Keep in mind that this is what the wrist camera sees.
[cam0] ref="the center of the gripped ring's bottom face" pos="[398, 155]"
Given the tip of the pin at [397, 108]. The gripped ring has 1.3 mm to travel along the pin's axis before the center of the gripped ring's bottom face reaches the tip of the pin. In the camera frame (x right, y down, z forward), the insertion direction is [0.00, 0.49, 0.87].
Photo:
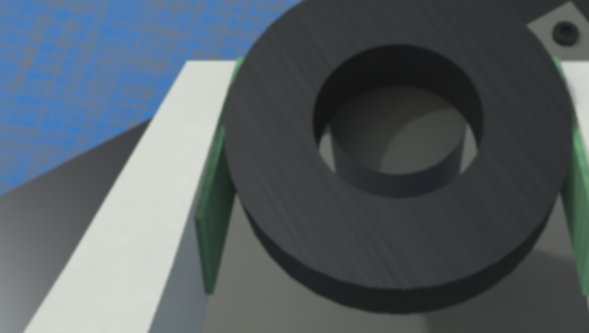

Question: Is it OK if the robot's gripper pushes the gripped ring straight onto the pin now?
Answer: Not yet. Move the gripped ring 6 mm farther from the camera. Then guide it straight on.
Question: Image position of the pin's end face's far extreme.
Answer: [397, 48]
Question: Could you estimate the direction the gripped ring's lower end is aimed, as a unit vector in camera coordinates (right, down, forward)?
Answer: [0.00, 0.49, 0.87]
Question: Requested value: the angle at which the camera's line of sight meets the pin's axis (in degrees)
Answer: 27.0
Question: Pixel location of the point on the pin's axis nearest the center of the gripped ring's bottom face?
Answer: [397, 103]
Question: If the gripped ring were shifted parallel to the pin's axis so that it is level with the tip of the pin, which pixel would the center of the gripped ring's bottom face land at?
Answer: [397, 160]
